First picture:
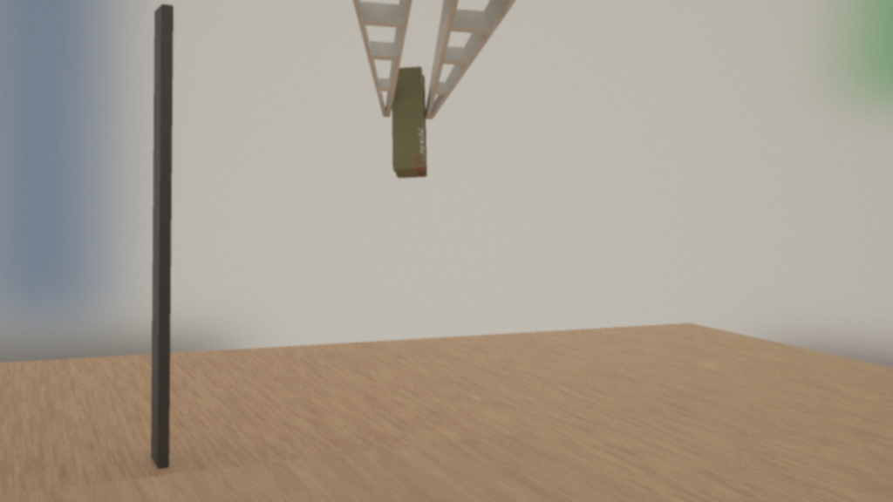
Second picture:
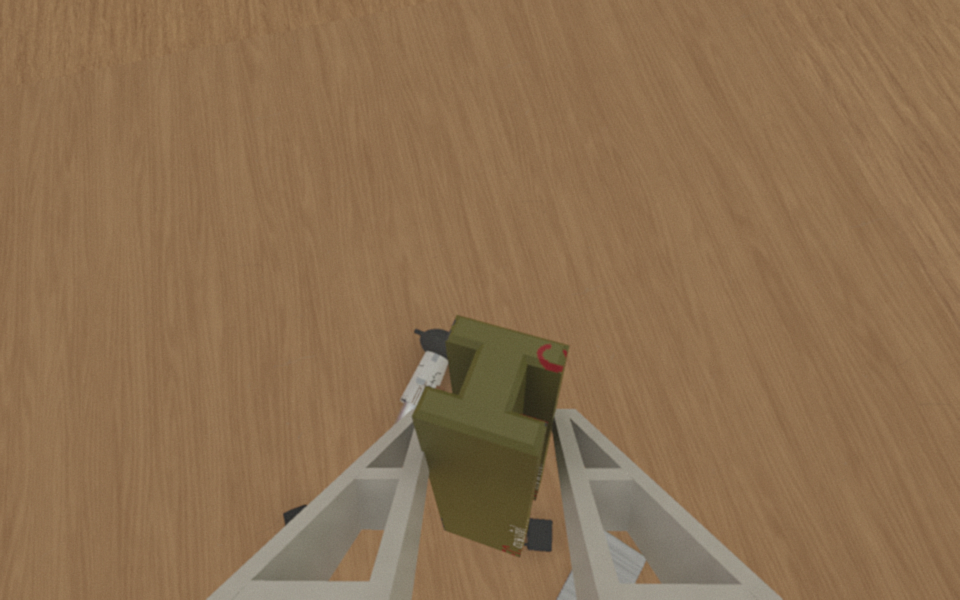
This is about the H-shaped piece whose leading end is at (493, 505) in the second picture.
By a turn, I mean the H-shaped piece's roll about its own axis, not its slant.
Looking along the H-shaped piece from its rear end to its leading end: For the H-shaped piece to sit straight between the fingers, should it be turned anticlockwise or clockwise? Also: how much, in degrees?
anticlockwise, 18°
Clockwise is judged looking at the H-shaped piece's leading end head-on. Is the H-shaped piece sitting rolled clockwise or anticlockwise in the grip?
anticlockwise
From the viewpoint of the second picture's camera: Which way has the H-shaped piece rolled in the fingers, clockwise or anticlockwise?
clockwise
